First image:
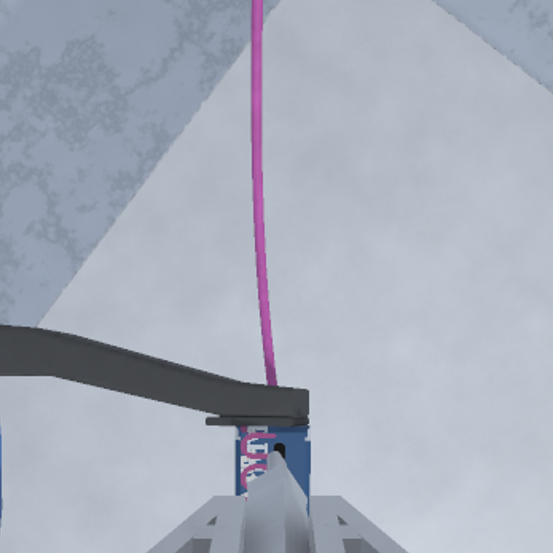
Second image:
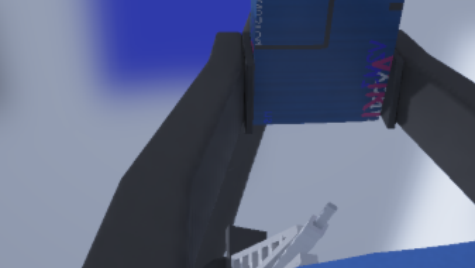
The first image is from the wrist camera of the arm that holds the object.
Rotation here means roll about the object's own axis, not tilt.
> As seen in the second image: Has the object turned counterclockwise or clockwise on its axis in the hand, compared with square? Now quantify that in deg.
Clockwise, 31°

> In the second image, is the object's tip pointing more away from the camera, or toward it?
Toward
